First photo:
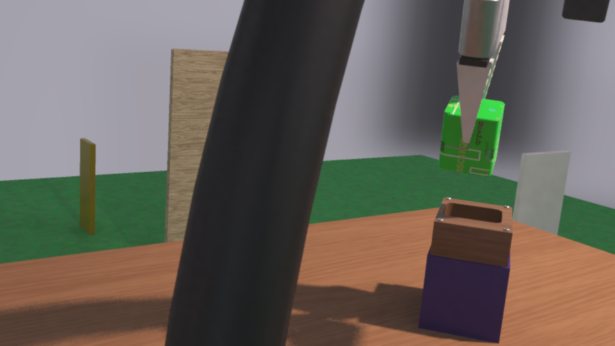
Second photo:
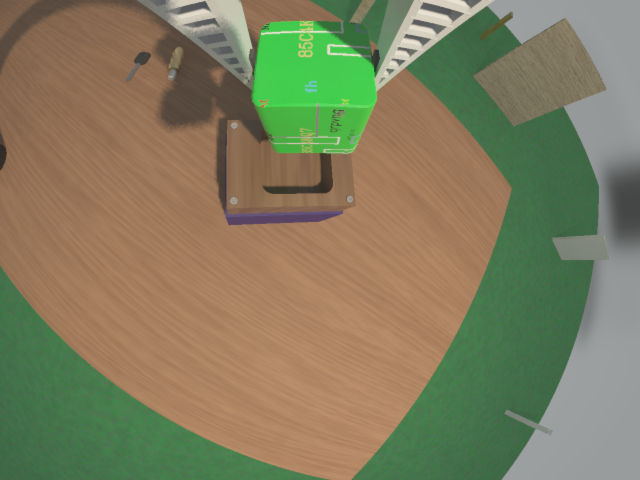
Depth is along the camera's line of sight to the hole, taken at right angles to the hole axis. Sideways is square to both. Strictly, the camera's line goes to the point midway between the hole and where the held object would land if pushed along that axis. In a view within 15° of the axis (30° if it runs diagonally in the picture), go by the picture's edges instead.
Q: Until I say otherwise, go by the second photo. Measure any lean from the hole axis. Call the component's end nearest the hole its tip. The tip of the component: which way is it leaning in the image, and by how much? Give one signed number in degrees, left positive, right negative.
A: -13°
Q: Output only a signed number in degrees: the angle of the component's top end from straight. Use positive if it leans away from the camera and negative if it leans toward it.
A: -9
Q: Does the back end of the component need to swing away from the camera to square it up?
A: Yes
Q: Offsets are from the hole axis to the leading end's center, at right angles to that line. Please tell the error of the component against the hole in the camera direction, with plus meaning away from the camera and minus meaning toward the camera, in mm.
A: +9.8 mm
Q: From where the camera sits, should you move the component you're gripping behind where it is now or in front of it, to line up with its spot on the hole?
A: In front
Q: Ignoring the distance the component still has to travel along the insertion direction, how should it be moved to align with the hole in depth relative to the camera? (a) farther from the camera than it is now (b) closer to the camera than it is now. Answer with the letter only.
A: b
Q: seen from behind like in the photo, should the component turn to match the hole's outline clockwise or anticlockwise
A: anticlockwise
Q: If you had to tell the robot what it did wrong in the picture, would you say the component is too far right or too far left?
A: I'd say it's too far left.
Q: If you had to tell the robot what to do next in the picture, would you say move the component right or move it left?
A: I'd say move it right.
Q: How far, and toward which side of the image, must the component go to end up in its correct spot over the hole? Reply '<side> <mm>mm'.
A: right 6.6mm
